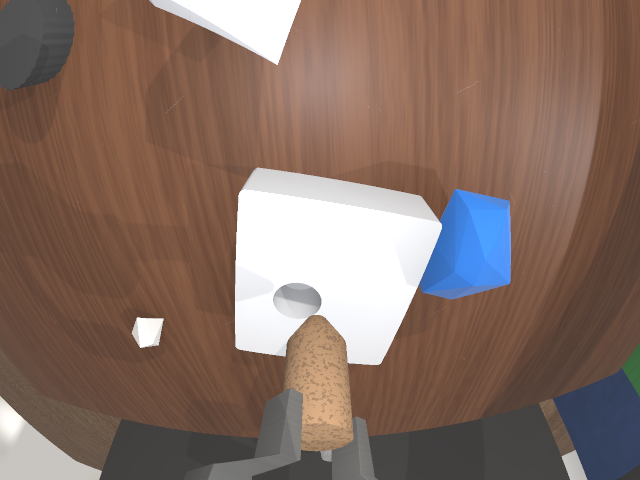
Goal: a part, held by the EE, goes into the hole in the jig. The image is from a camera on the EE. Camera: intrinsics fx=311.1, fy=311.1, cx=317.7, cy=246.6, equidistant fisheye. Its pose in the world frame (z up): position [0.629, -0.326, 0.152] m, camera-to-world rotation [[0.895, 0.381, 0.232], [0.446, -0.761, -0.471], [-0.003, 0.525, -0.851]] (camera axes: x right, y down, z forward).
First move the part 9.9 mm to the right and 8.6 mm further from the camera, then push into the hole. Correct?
Not yet. That move goes the wrong way. Shift the part 9.9 mm to the left and 8.6 mm further from the camera. Then push it straight in.
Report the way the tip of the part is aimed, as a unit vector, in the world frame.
[0.00, 0.00, -1.00]
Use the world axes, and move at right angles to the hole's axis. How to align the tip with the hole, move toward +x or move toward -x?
-x
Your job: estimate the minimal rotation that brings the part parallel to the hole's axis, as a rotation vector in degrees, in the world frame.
[0, 0, 0]
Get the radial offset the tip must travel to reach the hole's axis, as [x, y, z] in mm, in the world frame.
[-5.7, -11.8, 0.0]
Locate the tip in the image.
(316, 322)
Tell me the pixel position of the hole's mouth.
(297, 301)
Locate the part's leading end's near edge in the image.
(317, 314)
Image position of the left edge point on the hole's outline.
(273, 300)
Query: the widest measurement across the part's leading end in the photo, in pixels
22
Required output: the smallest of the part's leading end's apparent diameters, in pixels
15
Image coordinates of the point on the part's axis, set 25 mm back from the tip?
(316, 366)
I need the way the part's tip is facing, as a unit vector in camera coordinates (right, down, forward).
[0.00, -0.52, 0.85]
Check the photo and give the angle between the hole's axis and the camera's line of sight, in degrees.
41.9
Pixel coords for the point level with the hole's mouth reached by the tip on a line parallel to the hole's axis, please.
(316, 290)
